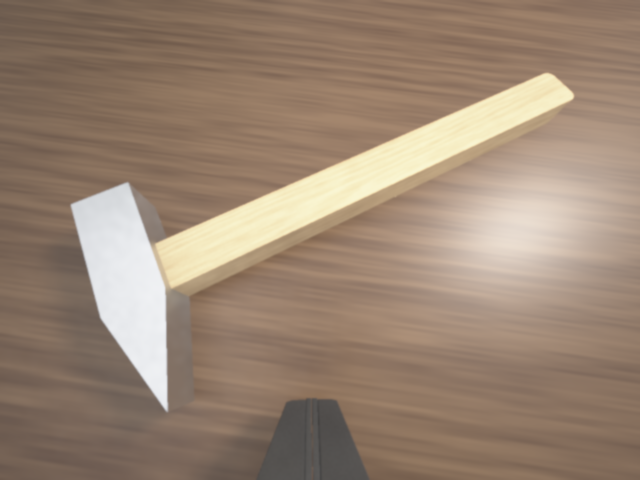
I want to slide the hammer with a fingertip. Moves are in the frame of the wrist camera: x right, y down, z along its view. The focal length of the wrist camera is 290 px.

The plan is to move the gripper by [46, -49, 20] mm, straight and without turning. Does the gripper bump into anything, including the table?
No.

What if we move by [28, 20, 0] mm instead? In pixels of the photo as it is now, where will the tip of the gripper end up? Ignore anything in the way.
[390, 464]

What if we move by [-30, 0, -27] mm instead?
[194, 469]
